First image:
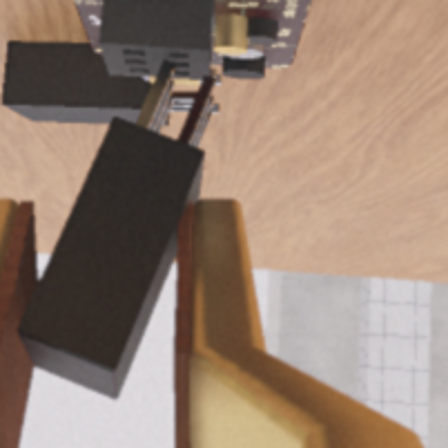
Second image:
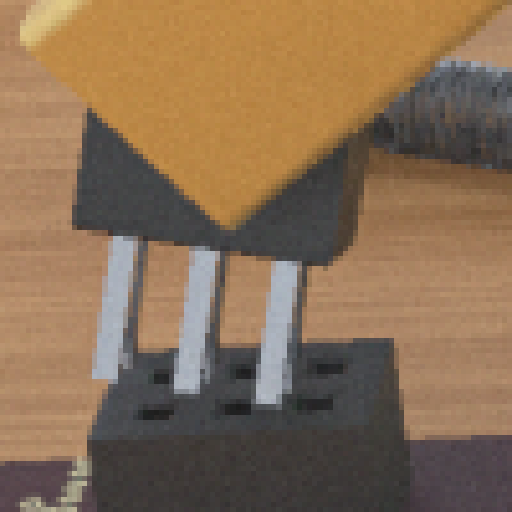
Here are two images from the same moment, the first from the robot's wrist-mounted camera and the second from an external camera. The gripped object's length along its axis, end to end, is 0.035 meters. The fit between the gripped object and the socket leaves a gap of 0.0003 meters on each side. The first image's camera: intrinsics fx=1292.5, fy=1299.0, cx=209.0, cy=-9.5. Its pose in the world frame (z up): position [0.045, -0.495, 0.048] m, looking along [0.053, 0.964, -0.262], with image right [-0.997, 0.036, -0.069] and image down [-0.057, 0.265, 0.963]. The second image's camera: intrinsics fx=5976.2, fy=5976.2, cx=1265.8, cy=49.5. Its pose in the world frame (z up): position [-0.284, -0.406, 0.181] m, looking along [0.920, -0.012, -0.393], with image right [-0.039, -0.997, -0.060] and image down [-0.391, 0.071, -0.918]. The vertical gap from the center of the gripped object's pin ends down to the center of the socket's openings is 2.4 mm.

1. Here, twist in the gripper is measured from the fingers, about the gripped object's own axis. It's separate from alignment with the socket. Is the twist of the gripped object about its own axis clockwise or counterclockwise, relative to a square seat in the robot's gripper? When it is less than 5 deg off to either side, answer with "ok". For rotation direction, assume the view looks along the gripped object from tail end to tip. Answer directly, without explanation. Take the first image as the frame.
ok

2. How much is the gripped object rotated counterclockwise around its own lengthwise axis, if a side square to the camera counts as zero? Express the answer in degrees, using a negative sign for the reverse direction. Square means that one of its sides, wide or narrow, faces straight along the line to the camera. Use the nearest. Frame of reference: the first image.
7

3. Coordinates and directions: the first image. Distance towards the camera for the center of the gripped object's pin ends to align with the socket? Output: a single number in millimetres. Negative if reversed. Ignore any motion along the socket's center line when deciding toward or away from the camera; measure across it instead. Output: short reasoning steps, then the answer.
The first image: tip at [188, 88], socket at [157, 63]
The second image: tip at [194, 383], socket at [242, 387]
Let g be the gap along the axis, d the offset away from the first image's camera, and s the offset to the right in the first image
s ≈ 4.0 mm
In the first image it looks 2.7 mm out along the axis: 0.98 g + 0.21 d = 2.7
In the second image it looks -2.9 mm across the axis (right is positive): -0.97 d - 0.25 s = -2.9
Solving: g = 2.3 mm, d = 2.0 mm
So: 2.0

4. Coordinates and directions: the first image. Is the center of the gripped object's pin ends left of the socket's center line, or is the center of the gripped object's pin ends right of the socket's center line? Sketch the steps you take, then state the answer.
Tip at [188, 88], socket at [157, 63]
Gap along the axis ≈ 2.4 mm
Pushed straight in, it lands at [189, 69]
Its miss has a component of 33.1 px right
Scale that way ≈ 8.33 px/mm
Offset = 33.1 / 8.33 = 4.0 mm
So: Right

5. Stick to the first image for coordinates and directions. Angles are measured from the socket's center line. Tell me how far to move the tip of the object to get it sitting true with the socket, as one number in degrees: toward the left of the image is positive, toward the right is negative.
18°

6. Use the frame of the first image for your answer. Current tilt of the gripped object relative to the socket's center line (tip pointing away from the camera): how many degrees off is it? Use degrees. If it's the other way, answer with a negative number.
12

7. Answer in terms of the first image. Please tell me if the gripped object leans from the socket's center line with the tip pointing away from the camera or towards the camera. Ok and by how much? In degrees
Away, 12 deg

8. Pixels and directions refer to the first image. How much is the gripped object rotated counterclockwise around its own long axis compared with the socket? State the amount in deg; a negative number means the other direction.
0
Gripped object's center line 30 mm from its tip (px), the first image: [88, 322]
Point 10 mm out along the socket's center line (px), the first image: [150, 147]
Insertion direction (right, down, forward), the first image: [0.07, -0.96, 0.26]
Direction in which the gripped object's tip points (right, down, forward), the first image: [0.36, -0.82, 0.44]
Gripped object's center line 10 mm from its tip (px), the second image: [216, 227]
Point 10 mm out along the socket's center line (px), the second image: [221, 245]
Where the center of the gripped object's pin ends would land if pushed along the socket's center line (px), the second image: [198, 417]

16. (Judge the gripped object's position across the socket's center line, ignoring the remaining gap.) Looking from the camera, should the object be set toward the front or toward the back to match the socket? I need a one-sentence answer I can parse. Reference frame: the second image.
It should be set toward the back.
